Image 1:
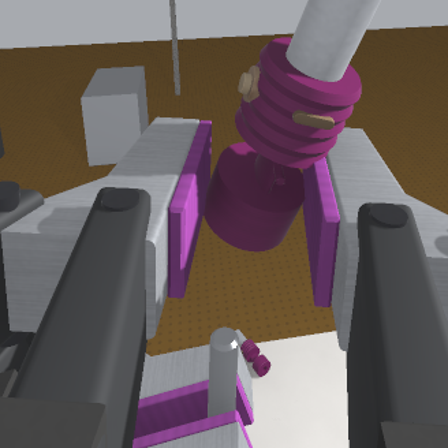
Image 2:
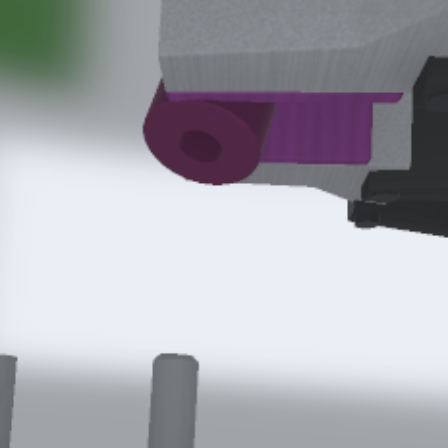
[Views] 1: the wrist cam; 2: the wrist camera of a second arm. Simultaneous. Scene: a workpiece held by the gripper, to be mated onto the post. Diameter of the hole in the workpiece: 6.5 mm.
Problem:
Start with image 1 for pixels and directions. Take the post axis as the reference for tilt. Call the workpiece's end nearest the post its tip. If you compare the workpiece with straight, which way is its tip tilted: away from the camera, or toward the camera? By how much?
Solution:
Away from the camera, 13 degrees

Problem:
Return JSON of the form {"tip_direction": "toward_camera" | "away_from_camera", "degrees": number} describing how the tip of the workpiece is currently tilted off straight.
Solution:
{"tip_direction": "away_from_camera", "degrees": 13}

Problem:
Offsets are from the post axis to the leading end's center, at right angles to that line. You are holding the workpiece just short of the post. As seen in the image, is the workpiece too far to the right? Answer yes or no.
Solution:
Yes

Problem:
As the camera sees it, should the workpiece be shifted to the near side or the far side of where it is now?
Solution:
the far side

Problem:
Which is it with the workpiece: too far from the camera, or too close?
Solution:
Too close to the camera, 1.4 mm.

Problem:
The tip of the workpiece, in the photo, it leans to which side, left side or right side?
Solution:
left

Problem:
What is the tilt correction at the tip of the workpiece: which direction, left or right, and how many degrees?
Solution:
Right, 16°
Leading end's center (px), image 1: (244, 213)
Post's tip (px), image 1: (224, 336)
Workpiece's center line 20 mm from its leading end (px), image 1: (281, 134)
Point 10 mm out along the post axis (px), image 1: (226, 296)
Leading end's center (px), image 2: (200, 146)
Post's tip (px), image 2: (176, 355)
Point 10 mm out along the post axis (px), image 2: (180, 282)
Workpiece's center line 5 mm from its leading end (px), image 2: (209, 120)
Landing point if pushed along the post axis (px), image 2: (187, 358)
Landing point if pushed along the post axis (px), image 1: (238, 342)
